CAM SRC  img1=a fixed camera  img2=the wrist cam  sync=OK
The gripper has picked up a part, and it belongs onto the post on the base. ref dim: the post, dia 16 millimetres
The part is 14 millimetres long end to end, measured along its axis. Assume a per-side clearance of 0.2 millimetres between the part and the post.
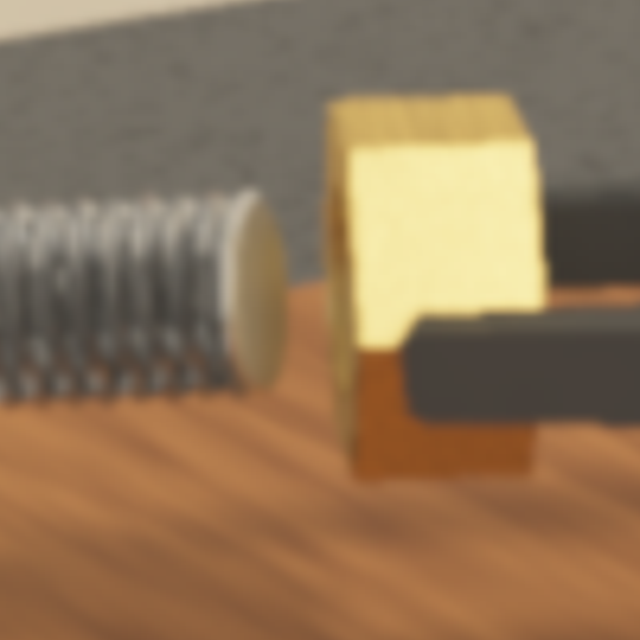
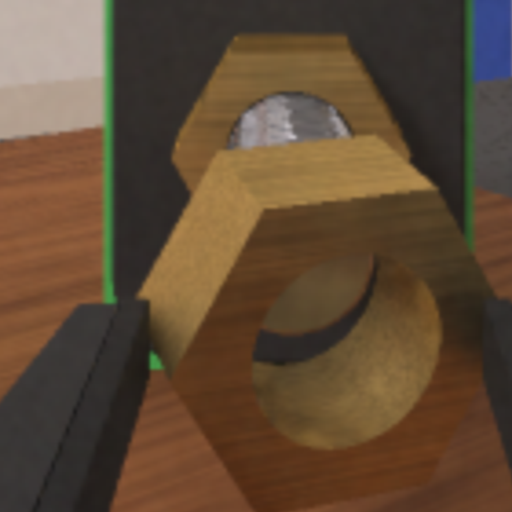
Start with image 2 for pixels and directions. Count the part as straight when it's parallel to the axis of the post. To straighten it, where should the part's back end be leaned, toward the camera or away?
It should be leaned toward the camera.
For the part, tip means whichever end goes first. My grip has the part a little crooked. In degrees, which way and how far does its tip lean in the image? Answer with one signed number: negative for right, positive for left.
18°
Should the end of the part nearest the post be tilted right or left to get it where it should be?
right
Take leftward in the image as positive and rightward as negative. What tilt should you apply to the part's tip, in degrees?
-18°
